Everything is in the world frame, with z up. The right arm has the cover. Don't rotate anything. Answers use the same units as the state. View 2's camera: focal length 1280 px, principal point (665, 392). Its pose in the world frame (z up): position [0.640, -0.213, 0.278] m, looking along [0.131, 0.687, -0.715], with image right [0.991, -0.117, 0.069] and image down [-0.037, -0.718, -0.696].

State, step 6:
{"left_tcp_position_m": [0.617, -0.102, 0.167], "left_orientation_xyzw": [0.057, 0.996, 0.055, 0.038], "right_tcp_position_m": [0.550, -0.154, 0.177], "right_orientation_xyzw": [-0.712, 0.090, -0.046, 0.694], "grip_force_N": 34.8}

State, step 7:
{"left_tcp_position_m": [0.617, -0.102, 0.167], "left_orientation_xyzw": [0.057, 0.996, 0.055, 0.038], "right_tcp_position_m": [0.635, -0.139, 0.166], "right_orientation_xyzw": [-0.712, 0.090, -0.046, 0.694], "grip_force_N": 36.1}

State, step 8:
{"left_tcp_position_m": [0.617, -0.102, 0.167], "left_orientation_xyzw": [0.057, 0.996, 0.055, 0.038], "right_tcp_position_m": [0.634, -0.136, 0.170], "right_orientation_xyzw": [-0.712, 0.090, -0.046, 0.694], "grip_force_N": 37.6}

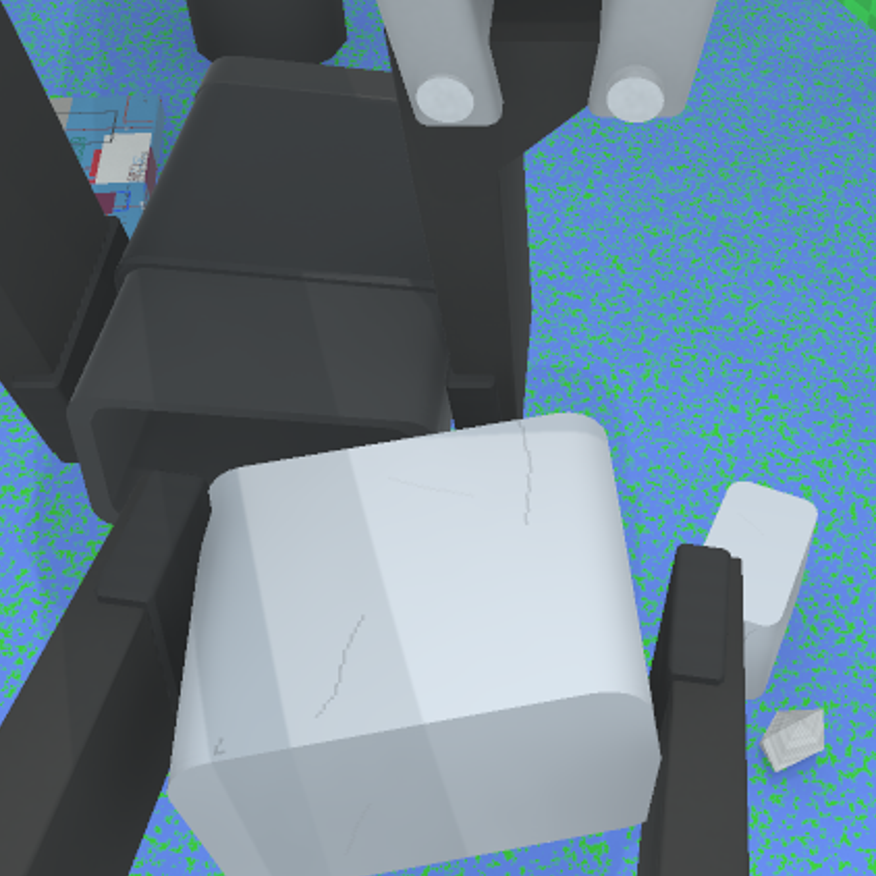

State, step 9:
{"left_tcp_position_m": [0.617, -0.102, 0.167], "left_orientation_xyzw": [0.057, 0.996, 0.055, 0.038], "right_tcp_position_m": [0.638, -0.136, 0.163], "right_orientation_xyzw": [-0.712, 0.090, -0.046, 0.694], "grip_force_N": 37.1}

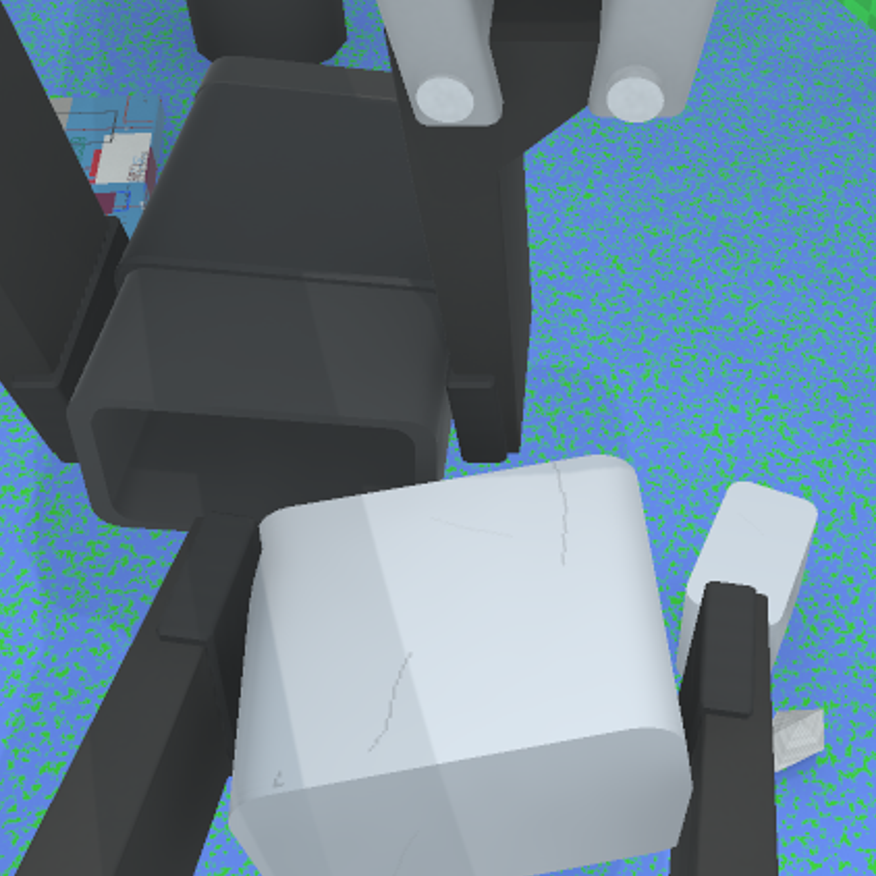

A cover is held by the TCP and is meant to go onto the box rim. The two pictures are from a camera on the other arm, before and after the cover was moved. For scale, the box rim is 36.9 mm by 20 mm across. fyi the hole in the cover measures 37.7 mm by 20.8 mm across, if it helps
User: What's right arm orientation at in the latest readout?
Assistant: [-0.712, 0.090, -0.046, 0.694]

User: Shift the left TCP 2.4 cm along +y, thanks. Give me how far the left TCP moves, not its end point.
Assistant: [0.000, 0.024, 0.000]
